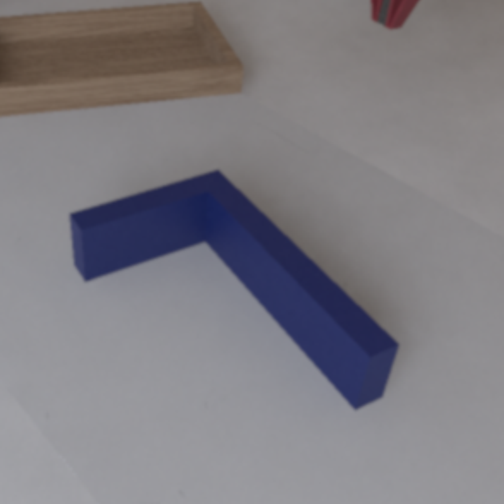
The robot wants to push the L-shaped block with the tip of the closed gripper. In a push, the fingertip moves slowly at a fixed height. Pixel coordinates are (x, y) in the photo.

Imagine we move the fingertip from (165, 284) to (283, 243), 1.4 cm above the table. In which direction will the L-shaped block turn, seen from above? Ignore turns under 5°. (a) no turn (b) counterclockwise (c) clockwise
a
